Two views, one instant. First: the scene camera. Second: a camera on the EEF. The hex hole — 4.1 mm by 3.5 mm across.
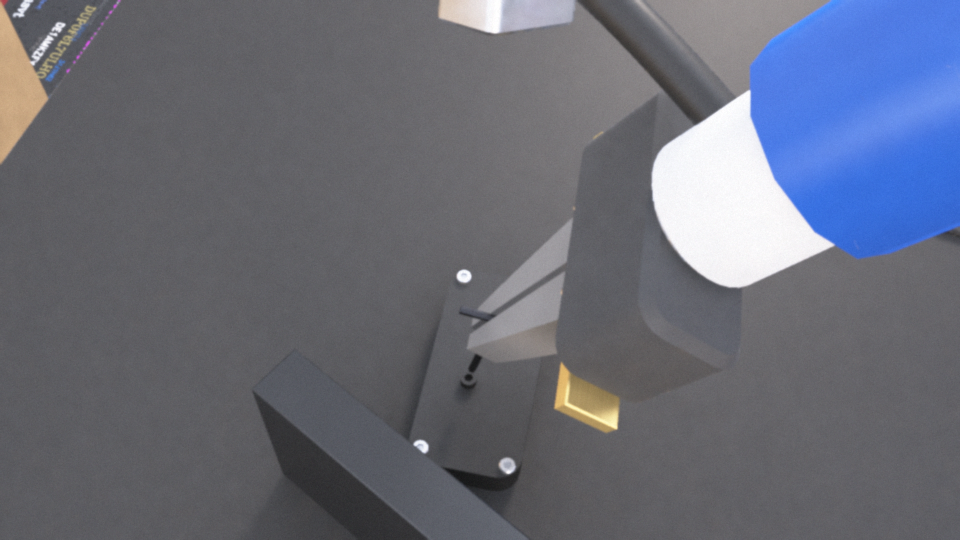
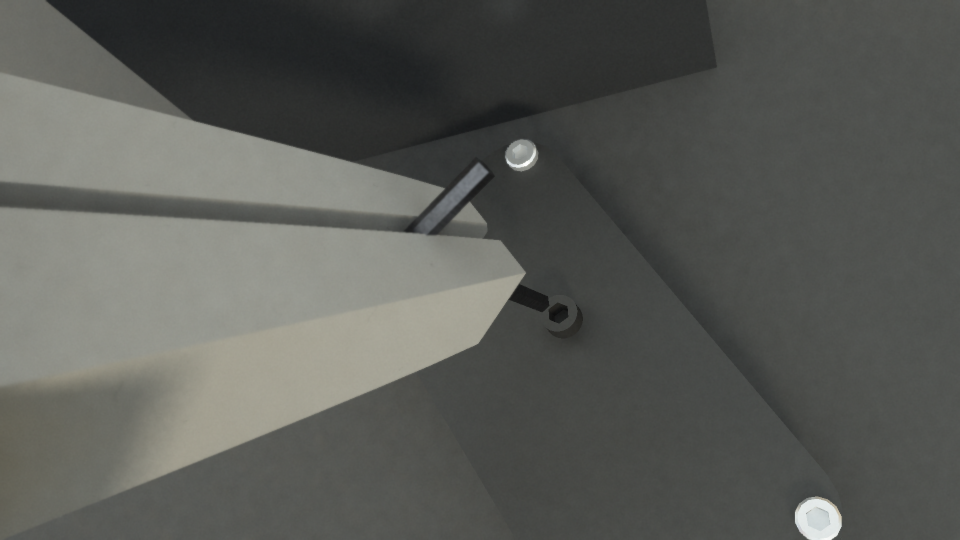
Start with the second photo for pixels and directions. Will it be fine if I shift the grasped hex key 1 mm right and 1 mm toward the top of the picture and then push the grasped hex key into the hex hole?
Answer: Not yet. Swing the grasped hex key's rear end 9° right and 8° toward the top of the picture, pivoting on its lower end. Then make that move, and push it straight in.
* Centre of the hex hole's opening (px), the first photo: (468, 377)
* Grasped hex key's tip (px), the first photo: (471, 369)
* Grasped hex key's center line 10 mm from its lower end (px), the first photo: (477, 358)
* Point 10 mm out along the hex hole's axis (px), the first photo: (469, 366)
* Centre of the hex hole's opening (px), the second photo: (558, 313)
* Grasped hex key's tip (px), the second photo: (541, 303)
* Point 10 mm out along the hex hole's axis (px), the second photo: (543, 294)
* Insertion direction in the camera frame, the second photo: [0.34, 0.37, 0.87]
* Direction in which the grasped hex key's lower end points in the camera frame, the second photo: [0.48, 0.21, 0.85]
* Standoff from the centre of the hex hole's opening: 8 mm
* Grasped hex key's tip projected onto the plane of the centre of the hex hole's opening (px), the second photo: (553, 316)
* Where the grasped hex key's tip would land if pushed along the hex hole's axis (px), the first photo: (471, 378)
